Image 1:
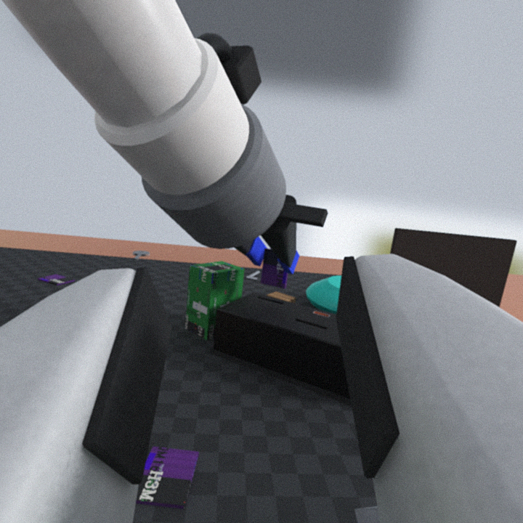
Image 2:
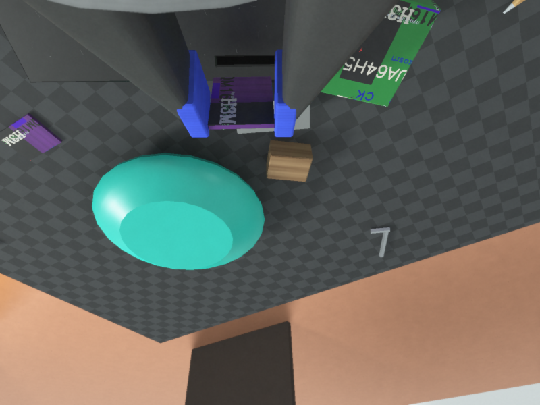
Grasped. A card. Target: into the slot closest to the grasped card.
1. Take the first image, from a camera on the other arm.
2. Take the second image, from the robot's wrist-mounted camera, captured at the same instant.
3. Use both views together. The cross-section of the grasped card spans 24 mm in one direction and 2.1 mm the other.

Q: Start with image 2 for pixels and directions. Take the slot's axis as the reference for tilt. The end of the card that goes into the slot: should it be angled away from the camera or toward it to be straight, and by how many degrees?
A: Away from the camera, 3°
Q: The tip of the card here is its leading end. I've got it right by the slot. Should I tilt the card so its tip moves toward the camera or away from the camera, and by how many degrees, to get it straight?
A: Tip away from the camera, 3°
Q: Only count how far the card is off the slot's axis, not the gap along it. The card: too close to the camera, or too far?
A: Too far
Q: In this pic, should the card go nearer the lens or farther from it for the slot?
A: Nearer
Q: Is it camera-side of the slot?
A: No.
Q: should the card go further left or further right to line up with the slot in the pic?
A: further right
